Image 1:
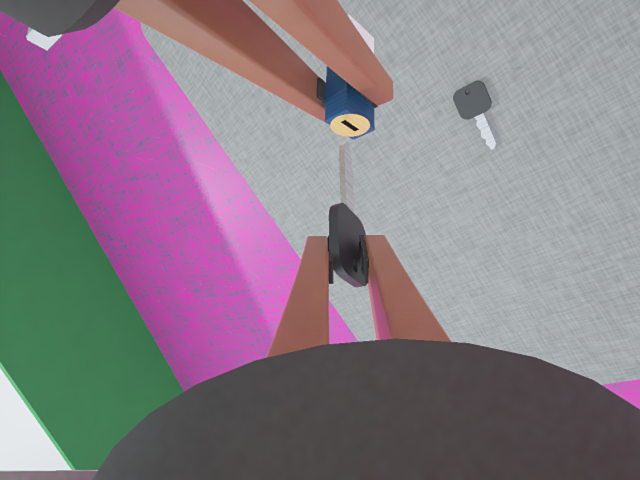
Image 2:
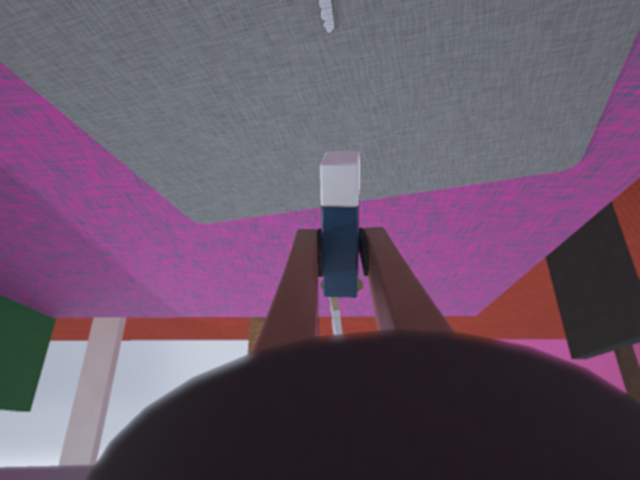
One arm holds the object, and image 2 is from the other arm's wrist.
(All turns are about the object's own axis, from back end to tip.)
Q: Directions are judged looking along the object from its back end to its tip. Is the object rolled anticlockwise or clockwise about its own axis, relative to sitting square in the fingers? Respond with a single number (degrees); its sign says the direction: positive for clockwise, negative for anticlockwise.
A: -26
